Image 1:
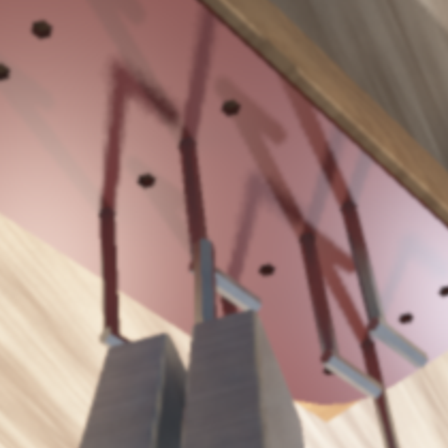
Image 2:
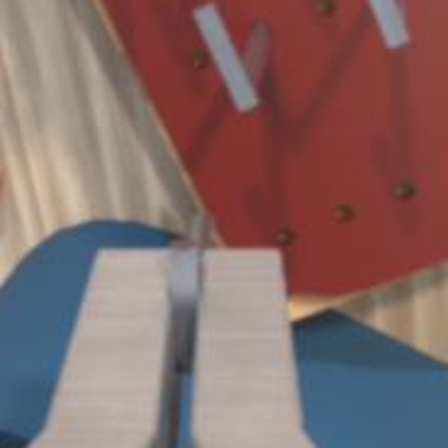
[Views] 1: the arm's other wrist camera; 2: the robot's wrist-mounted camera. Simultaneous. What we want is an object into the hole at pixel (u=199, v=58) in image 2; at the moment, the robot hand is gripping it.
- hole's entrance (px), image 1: (230,108)
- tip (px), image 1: (203,245)
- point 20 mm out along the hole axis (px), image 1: (242,179)
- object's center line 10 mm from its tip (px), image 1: (205,294)
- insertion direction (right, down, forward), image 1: [-0.12, -0.75, 0.65]
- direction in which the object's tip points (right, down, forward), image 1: [-0.06, -0.77, 0.64]
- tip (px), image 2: (203,222)
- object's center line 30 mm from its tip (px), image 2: (190,326)
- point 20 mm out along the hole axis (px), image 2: (184,96)
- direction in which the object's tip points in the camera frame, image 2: [0.00, -0.47, 0.88]
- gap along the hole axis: 4.42 cm
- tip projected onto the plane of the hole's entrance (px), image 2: (233,117)
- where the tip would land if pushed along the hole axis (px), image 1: (183,74)
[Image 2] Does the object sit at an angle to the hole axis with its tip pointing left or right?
left
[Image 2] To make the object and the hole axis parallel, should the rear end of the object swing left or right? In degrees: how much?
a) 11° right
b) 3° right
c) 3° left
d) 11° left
c
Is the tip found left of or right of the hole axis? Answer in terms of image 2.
right
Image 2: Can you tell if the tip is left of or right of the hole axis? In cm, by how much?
right, 0.81 cm
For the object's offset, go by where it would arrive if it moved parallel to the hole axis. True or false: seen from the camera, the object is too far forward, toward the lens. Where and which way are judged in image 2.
False
